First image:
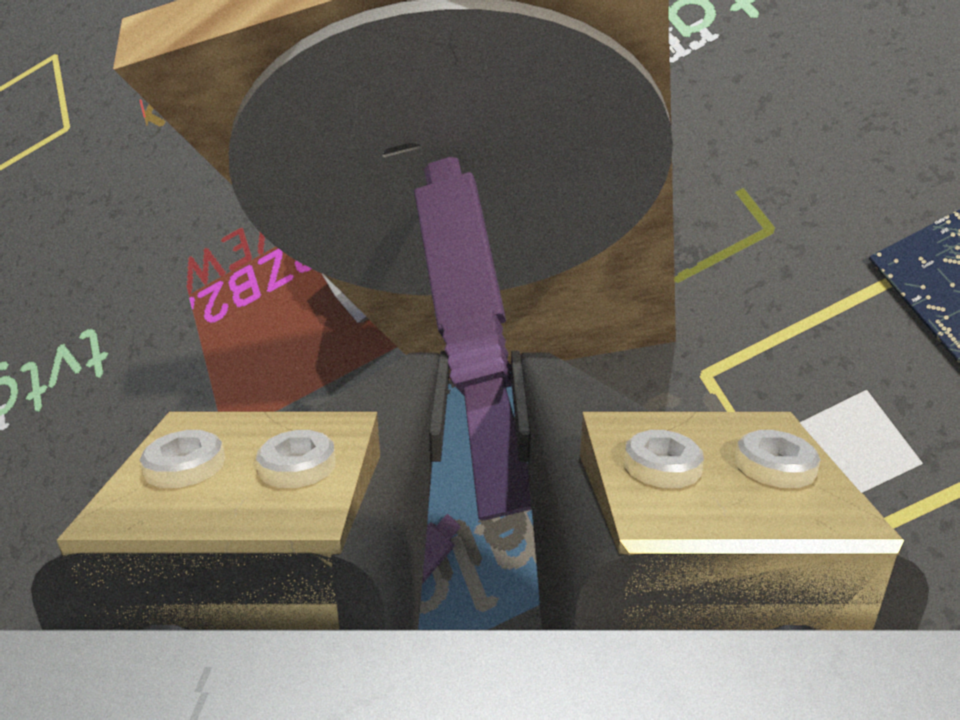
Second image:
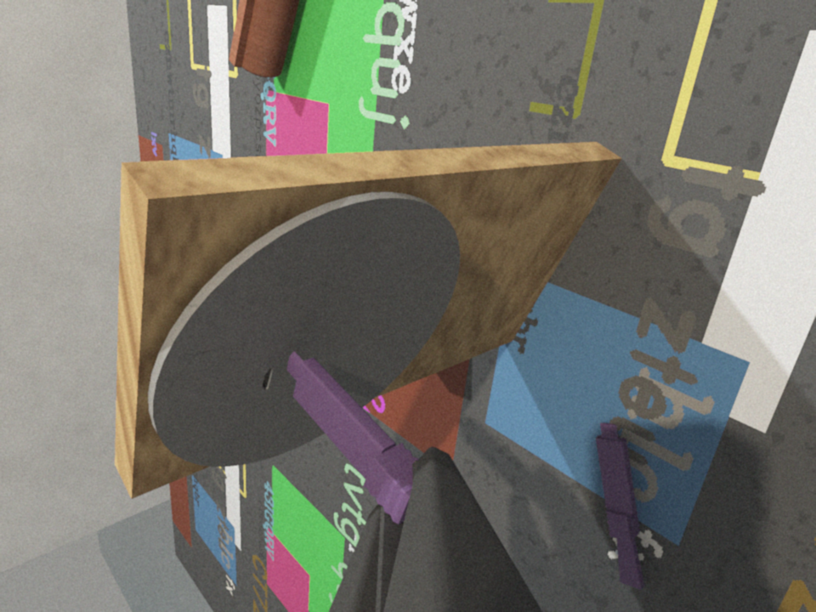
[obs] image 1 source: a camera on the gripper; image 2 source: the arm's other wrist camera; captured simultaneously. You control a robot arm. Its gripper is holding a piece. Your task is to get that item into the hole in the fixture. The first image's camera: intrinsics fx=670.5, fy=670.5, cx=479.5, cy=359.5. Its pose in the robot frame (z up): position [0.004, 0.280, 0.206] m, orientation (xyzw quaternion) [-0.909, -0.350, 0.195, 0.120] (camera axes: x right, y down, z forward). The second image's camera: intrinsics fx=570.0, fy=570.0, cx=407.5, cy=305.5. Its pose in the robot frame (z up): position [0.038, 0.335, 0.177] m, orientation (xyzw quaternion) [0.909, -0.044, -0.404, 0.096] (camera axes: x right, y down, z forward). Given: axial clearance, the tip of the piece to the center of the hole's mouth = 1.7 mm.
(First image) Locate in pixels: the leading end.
(440, 161)

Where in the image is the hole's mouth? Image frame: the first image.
(400, 149)

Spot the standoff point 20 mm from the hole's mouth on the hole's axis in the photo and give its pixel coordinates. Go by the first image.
(403, 249)

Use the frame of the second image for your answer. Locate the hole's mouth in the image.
(267, 379)

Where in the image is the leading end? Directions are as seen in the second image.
(289, 362)

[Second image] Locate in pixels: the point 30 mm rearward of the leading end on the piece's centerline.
(376, 457)

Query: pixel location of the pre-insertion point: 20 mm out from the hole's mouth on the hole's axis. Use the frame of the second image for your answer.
(315, 448)

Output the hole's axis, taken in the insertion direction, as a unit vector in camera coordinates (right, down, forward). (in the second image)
[-0.61, -0.63, 0.47]

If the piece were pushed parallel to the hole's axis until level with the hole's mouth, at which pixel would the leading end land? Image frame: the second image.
(285, 357)

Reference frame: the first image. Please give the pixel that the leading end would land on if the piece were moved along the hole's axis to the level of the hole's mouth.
(439, 153)

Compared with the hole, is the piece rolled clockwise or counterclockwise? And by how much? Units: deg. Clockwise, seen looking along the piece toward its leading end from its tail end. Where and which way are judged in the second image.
clockwise, 1.4 degrees

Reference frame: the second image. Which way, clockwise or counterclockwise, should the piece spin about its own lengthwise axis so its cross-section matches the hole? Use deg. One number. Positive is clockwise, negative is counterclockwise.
-1.4

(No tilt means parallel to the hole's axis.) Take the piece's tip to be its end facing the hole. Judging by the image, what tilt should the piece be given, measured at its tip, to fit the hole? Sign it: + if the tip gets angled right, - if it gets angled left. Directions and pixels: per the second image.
4.1°

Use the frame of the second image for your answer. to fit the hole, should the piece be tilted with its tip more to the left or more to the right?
right

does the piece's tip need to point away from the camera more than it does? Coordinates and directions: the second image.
no

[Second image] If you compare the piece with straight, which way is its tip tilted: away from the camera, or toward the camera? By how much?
Away from the camera, 4.6 degrees

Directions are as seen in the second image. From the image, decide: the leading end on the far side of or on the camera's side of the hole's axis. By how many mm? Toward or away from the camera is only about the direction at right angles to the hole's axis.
camera's side, 3.1 mm

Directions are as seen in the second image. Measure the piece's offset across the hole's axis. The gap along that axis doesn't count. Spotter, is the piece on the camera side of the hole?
Yes

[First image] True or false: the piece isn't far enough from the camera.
False
